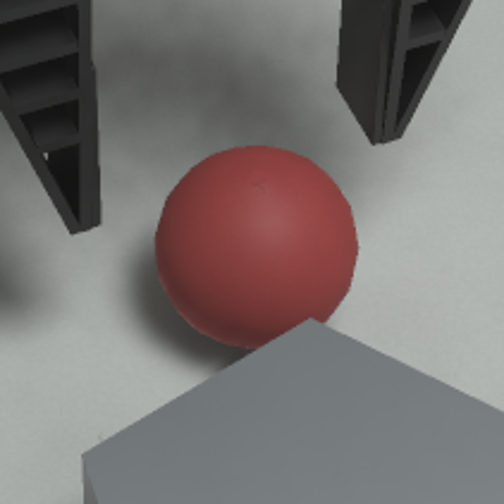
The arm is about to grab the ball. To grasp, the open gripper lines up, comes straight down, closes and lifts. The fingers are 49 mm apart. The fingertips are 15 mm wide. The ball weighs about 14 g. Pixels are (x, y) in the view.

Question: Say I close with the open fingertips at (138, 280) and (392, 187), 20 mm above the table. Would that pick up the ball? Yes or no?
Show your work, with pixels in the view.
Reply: Way in: clear.
The fingers overlap it by 15 mm from their tips.
Width at the pads: 33 mm
Once gripped, the pads press on it about 10° from head-on.
Weight: about 14 g
Center of mass: (256, 247), 0 mm horizontally from the middle of where it's gripped
The pads can hold that.
Answer: Yes
